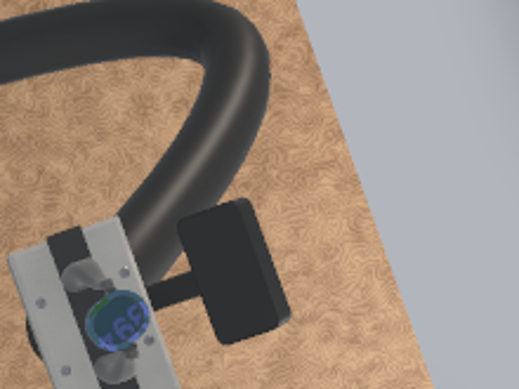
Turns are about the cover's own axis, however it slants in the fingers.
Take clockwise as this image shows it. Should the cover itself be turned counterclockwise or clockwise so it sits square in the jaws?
Clockwise

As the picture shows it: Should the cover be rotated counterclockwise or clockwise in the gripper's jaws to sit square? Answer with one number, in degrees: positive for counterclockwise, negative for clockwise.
-21.2

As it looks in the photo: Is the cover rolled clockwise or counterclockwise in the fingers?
Counterclockwise
